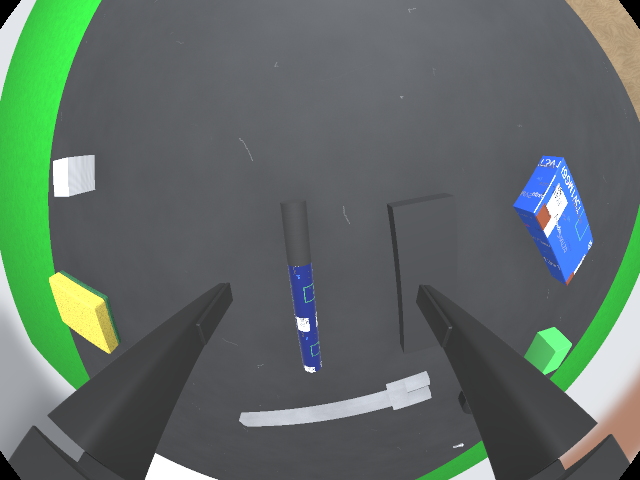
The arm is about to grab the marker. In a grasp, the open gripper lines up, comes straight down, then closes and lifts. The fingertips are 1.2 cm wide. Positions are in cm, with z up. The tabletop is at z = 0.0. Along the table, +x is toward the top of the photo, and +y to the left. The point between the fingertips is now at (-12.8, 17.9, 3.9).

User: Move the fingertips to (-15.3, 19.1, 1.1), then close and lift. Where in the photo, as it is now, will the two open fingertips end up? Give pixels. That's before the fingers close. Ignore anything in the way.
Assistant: (234, 300) and (382, 303)

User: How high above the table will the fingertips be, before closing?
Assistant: 1.1 cm

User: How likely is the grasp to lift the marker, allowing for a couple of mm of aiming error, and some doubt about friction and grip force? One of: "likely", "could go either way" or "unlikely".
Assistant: could go either way

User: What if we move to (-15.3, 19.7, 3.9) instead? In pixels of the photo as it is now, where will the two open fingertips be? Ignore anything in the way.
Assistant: (212, 322) and (381, 328)

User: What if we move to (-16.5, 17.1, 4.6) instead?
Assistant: (250, 347) and (420, 347)

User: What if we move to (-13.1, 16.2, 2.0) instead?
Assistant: (267, 281) and (429, 280)
